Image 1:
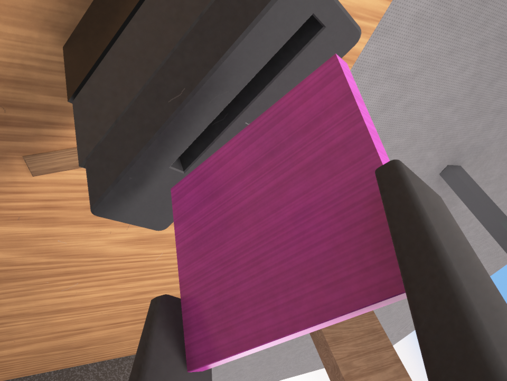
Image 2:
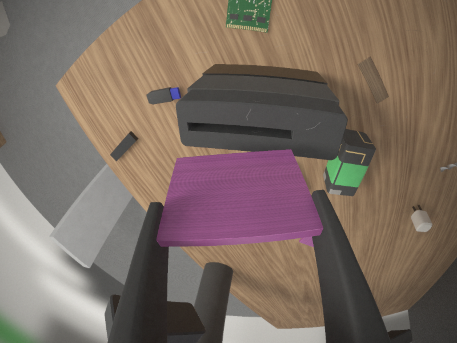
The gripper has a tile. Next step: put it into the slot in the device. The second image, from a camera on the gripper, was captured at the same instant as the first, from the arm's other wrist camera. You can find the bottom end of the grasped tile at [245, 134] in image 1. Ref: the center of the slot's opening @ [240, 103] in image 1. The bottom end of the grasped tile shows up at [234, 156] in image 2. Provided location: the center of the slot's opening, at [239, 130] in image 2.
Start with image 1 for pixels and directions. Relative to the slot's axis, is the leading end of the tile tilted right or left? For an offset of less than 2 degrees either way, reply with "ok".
right
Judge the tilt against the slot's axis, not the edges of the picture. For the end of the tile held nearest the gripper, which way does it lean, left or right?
left
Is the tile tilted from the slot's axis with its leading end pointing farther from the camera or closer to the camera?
closer
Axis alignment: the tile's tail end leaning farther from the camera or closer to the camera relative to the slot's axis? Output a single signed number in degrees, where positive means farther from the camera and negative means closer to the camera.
4.5
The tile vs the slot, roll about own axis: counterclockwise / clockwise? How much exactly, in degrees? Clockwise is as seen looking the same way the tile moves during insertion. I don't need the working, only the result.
counterclockwise, 3.6 degrees
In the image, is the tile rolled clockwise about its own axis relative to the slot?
no
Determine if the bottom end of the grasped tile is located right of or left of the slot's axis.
left
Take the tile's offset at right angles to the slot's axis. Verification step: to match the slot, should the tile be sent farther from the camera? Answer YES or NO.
YES
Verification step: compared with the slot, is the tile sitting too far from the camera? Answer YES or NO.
NO
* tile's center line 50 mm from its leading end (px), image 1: [284, 308]
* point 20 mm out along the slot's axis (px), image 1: [261, 144]
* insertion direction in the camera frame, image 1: [-0.33, -0.74, 0.59]
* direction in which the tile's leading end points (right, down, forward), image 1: [-0.18, -0.85, 0.50]
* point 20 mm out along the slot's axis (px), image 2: [234, 146]
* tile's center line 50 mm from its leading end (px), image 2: [239, 228]
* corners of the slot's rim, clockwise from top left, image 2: [187, 122], [293, 131], [291, 139], [188, 131]
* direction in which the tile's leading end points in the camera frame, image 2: [-0.02, -0.64, 0.77]
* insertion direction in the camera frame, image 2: [0.18, -0.62, 0.76]
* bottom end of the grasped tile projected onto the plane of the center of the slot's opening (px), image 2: [239, 139]
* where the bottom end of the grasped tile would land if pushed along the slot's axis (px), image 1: [225, 94]
